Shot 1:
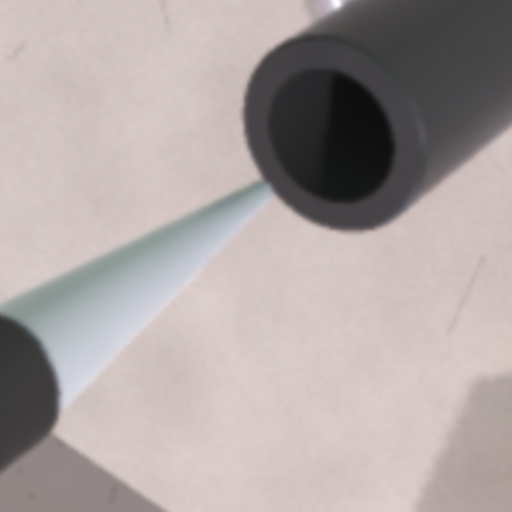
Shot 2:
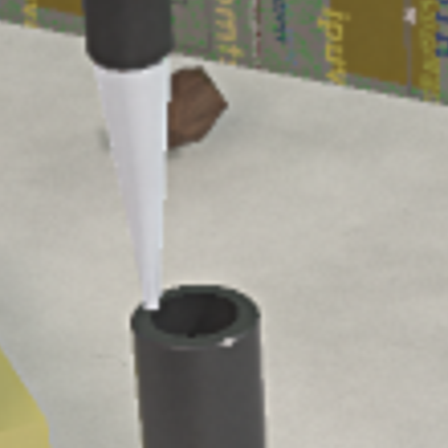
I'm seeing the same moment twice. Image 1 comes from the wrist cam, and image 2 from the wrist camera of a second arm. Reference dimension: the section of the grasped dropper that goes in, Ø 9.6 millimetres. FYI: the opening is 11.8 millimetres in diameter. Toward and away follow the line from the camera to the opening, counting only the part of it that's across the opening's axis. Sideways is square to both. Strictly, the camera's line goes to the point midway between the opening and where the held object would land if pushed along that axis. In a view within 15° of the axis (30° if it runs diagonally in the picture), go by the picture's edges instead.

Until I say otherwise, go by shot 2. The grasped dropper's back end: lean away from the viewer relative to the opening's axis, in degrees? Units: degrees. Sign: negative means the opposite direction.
0
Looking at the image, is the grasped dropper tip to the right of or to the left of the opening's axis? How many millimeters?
left, 5.5 mm
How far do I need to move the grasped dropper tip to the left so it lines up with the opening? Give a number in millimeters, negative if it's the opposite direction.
-5.5
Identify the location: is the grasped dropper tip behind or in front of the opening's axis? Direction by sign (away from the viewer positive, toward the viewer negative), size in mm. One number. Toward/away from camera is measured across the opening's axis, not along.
-3.0
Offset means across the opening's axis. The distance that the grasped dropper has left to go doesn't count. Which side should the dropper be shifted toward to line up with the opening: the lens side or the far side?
the far side
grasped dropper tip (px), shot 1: (262, 190)
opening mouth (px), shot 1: (330, 136)
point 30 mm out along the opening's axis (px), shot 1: (128, 279)
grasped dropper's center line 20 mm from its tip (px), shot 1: (129, 285)
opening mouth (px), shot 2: (194, 314)
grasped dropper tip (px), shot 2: (152, 306)
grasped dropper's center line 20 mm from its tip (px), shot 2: (140, 172)
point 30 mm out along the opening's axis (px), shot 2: (180, 111)
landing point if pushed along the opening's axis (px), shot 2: (154, 329)
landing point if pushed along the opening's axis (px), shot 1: (283, 175)
